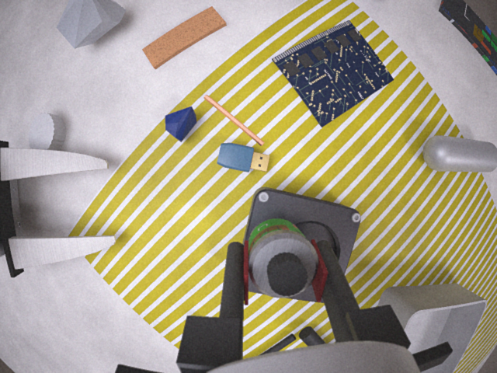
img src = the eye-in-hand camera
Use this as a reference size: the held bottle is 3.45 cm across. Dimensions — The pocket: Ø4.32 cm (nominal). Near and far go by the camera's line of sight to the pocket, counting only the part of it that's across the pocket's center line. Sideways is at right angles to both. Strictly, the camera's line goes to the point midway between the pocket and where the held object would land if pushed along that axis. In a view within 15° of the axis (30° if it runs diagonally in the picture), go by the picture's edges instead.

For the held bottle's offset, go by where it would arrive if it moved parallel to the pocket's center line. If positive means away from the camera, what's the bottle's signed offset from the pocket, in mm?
-19.6 mm
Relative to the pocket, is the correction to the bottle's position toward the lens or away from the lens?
Away from the lens
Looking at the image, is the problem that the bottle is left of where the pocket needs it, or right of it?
It's left of it.
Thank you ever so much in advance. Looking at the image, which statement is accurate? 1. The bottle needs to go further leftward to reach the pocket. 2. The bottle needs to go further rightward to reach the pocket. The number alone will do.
2
